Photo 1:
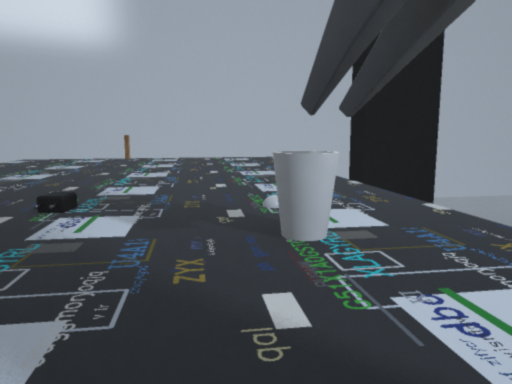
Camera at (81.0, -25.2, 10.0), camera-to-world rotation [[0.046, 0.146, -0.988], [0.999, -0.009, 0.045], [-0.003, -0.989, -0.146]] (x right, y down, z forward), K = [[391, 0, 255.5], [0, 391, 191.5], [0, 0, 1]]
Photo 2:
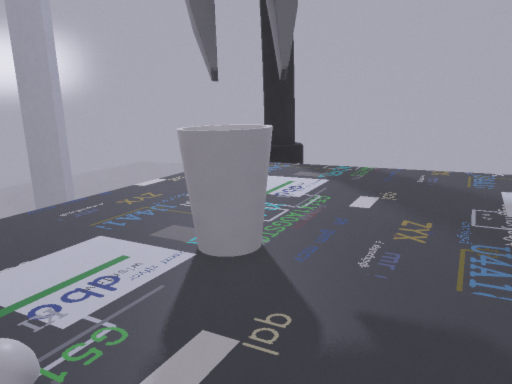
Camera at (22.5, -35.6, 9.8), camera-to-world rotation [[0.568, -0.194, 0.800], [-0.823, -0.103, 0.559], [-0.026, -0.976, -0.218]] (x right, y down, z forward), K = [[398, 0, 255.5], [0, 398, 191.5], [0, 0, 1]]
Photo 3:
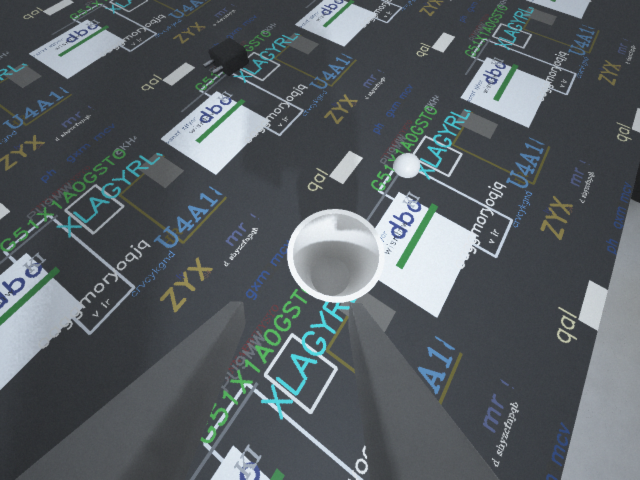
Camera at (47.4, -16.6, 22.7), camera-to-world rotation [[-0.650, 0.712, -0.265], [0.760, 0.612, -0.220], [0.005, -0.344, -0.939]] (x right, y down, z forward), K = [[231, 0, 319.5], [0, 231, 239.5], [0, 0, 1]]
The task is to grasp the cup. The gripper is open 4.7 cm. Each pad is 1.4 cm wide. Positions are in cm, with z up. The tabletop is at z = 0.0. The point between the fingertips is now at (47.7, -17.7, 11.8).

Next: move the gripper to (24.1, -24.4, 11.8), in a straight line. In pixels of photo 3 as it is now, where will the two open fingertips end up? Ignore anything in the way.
(407, 15) and (467, 16)

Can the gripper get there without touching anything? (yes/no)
yes

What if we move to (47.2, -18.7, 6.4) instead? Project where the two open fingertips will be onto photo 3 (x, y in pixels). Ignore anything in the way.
(263, 301) and (331, 301)

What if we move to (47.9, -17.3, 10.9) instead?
(251, 322) and (349, 323)

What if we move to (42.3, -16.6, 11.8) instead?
(337, 243) and (431, 244)
